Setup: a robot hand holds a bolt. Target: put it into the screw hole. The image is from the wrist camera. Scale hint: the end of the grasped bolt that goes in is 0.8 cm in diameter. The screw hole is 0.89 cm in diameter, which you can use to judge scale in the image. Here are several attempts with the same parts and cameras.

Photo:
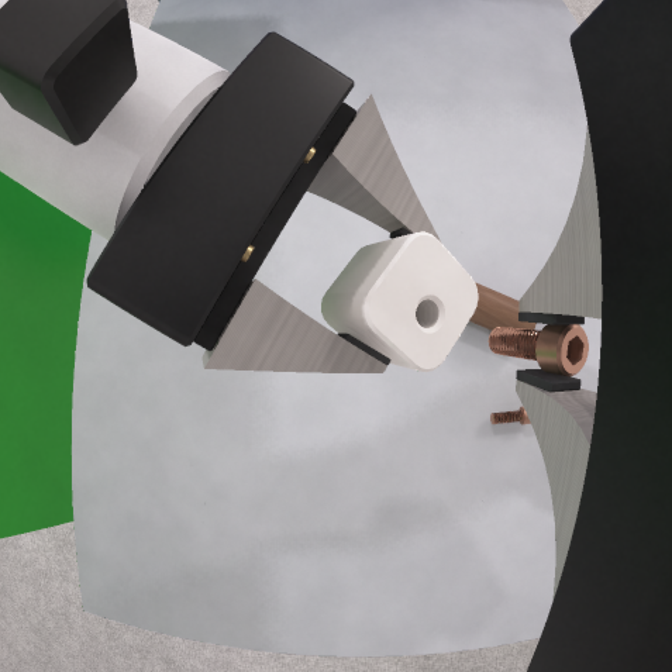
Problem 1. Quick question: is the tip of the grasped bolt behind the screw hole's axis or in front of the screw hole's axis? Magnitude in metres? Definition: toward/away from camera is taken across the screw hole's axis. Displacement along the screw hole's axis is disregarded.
0.0123 m behind
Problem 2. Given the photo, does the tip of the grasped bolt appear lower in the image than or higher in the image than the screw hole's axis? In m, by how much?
0.0060 m lower
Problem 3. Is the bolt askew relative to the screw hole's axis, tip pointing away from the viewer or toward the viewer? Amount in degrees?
4 degrees away

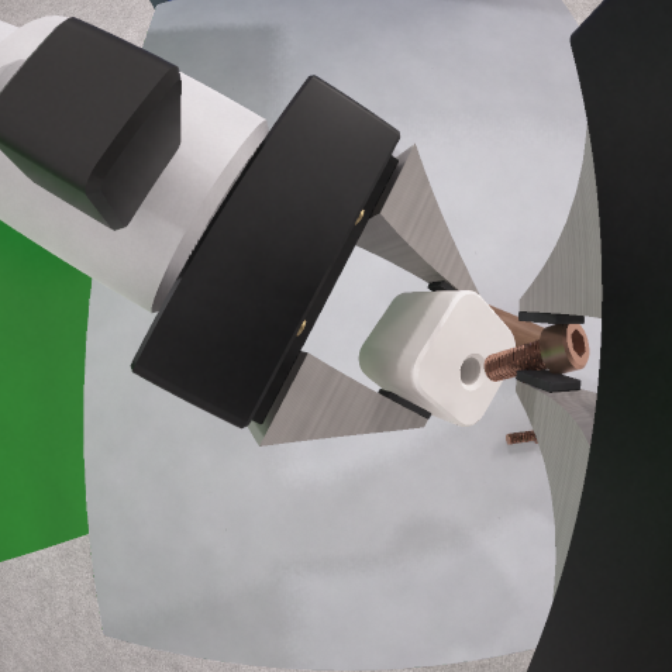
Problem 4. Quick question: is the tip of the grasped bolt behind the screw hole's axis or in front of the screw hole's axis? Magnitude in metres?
0.0038 m in front
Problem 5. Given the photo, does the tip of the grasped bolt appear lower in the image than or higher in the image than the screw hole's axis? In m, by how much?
0.0022 m higher
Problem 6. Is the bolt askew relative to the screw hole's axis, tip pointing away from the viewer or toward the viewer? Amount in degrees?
0 degrees

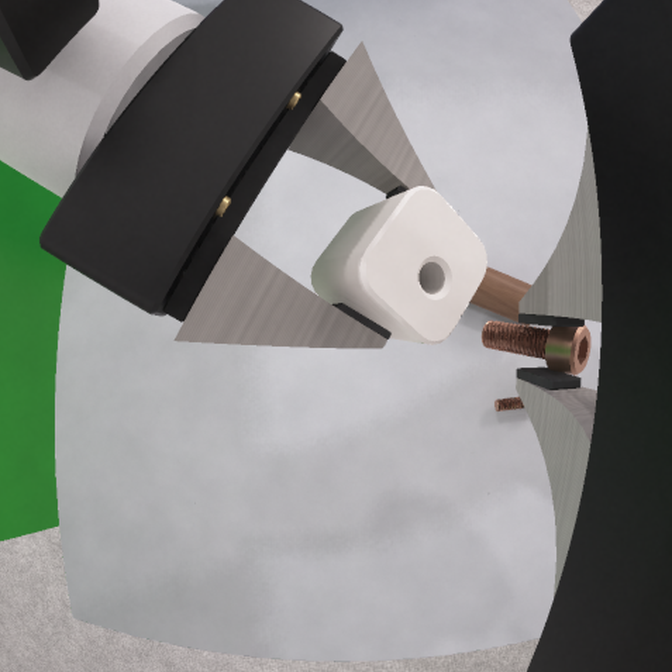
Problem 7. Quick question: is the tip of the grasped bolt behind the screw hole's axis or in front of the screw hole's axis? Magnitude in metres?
0.0160 m behind
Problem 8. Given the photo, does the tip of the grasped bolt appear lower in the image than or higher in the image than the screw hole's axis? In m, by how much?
0.0150 m lower
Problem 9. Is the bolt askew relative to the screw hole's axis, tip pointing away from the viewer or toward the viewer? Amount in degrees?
11 degrees toward

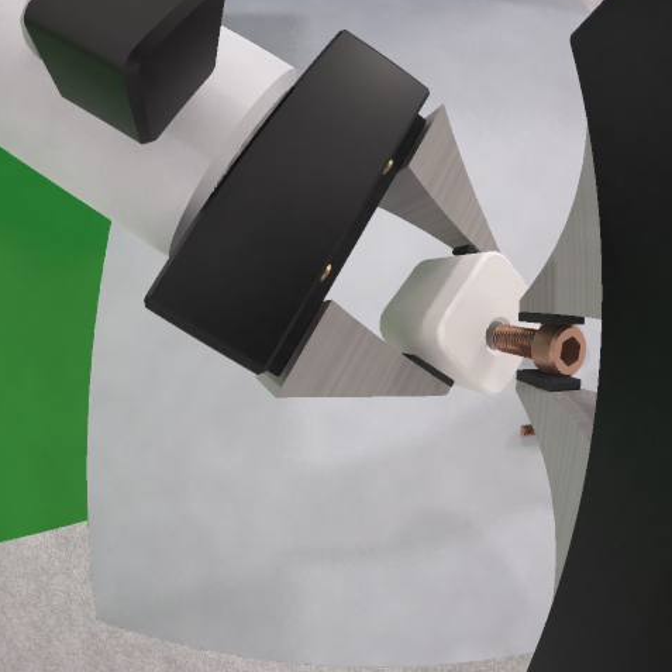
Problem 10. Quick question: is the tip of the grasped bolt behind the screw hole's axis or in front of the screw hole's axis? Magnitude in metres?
0.0022 m in front
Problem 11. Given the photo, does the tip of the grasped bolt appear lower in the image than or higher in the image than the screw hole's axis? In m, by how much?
0.0003 m lower
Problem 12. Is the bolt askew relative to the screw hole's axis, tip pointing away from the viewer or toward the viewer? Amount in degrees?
10 degrees away

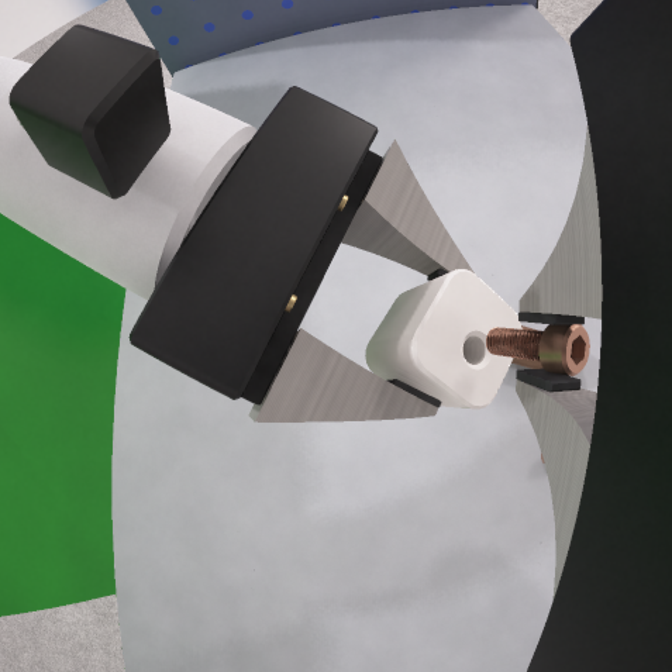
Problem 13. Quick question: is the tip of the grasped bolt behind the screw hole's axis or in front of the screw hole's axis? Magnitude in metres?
0.0002 m behind
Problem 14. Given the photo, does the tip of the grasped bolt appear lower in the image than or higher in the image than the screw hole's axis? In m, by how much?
0.0019 m higher
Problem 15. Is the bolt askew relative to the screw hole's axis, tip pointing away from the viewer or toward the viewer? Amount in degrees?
5 degrees toward

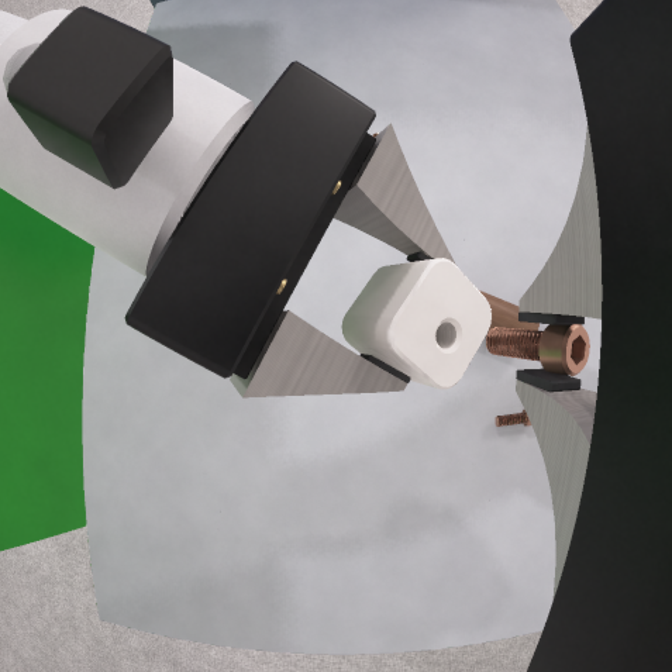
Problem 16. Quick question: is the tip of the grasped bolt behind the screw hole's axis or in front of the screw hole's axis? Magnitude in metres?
0.0000 m
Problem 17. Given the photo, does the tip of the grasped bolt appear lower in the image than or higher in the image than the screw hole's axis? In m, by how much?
0.0000 m
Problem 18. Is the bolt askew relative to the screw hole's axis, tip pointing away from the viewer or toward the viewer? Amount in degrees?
0 degrees

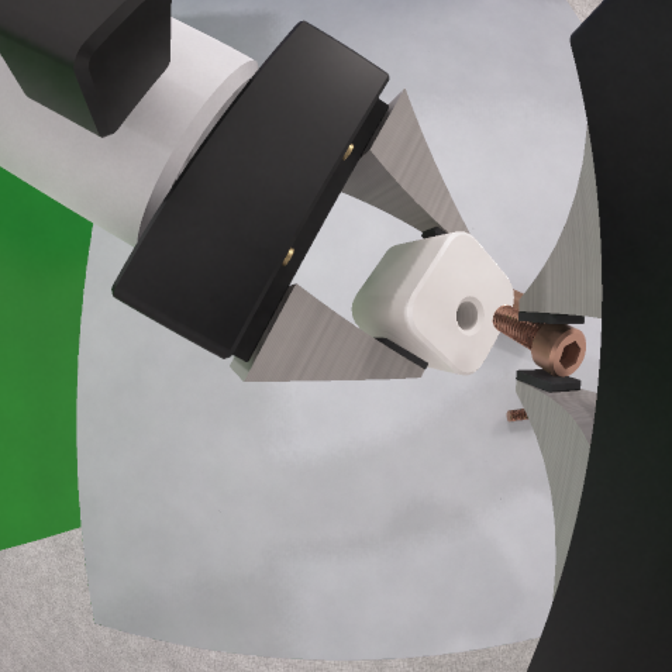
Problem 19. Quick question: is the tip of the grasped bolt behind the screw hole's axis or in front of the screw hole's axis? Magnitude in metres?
0.0044 m behind
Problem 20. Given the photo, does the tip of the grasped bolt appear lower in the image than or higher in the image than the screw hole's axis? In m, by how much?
0.0000 m
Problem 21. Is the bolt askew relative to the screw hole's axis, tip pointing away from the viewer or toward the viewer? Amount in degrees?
9 degrees away

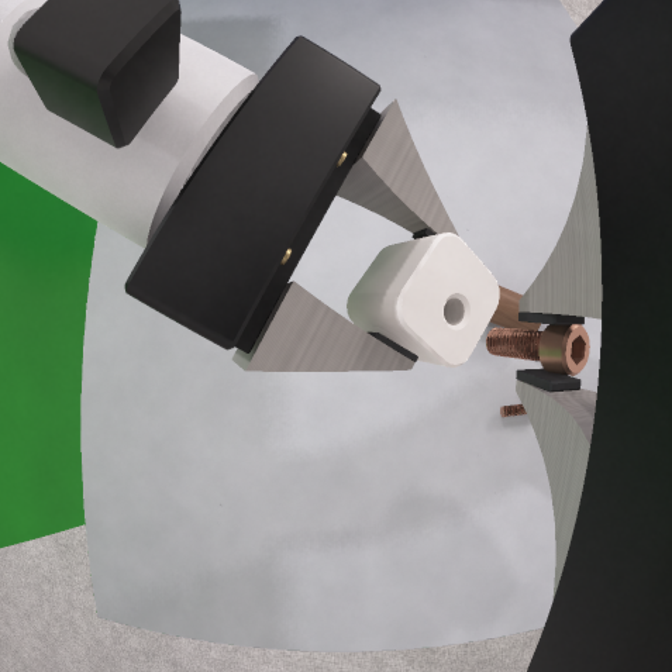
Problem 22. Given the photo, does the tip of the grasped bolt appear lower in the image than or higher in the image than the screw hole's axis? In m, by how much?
0.0080 m lower
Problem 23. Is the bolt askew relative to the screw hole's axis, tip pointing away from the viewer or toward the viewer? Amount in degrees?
0 degrees
